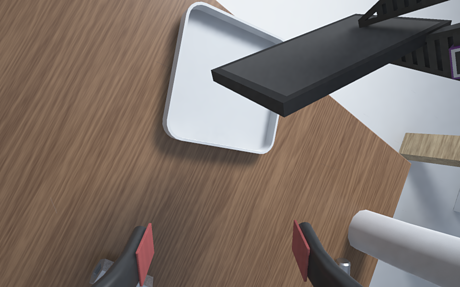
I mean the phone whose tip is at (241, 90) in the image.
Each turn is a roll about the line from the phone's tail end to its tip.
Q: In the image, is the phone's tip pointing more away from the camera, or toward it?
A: Toward

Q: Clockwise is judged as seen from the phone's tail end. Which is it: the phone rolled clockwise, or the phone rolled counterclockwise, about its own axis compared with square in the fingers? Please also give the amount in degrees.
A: Counterclockwise, 19.5 degrees

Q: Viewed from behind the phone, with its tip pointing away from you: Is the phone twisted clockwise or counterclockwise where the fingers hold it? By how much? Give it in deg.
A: Counterclockwise, 19.5 degrees

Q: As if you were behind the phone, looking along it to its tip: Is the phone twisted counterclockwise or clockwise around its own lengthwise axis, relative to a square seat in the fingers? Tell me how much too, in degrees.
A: Counterclockwise, 19.5 degrees

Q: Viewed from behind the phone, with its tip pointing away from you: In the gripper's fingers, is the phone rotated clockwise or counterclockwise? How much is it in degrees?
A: Counterclockwise, 19.5 degrees
